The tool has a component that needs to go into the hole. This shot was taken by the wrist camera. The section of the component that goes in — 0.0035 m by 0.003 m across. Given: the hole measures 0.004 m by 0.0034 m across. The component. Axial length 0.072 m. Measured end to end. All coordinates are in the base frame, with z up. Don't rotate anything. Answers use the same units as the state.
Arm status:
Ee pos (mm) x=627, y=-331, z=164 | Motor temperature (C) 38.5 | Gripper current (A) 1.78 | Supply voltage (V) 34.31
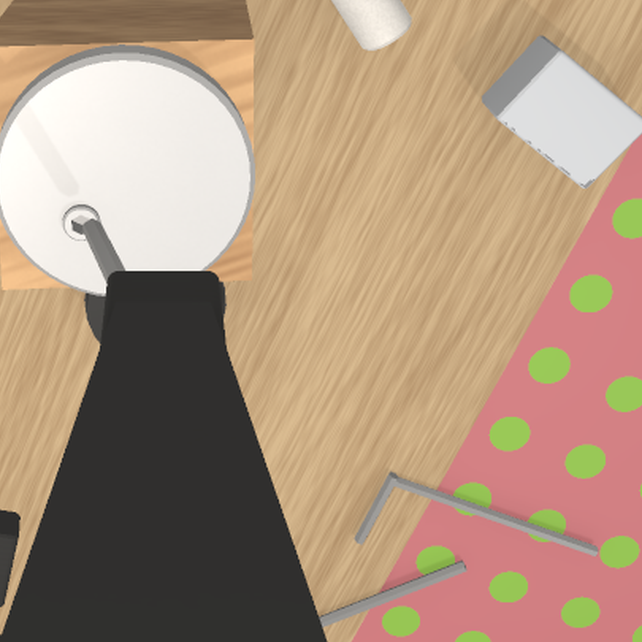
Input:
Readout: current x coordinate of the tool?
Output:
627
